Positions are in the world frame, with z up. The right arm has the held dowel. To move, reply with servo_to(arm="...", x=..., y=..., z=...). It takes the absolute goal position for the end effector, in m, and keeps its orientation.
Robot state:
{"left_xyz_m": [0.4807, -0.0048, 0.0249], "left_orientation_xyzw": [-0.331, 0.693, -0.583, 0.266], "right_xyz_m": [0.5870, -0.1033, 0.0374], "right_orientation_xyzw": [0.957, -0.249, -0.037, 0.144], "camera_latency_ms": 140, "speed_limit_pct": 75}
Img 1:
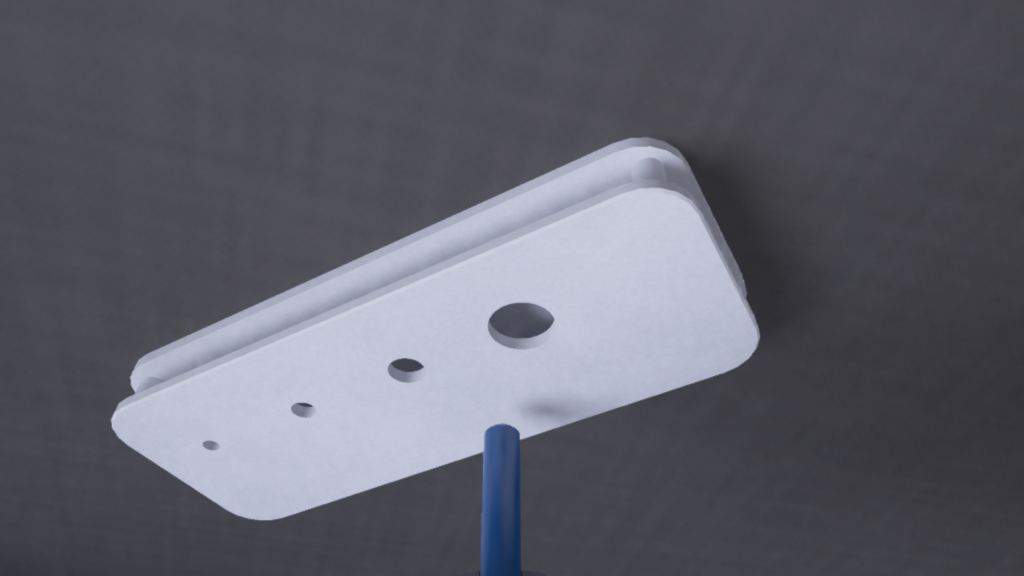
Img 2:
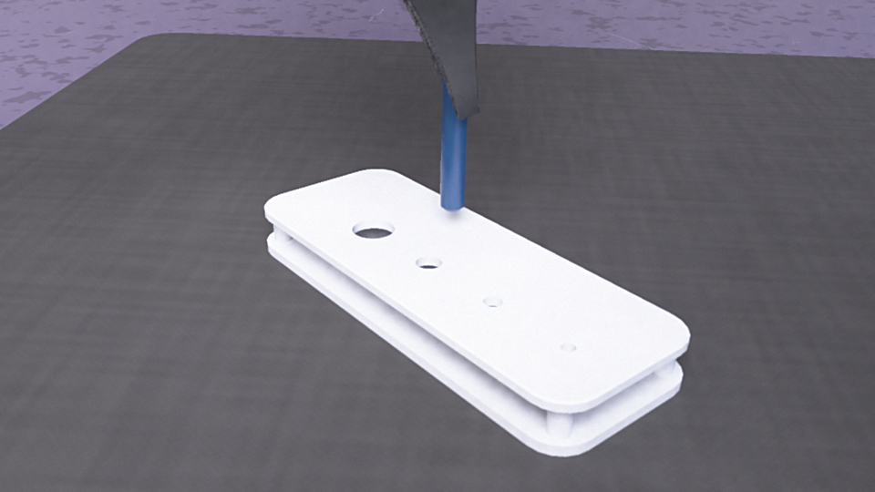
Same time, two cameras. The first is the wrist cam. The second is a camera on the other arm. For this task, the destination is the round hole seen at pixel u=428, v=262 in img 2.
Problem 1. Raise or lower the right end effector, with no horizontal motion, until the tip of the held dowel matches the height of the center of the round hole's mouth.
servo_to(arm="right", x=0.5870, y=-0.1033, z=0.0314)
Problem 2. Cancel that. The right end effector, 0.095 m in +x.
servo_to(arm="right", x=0.6820, y=-0.1033, z=0.0374)
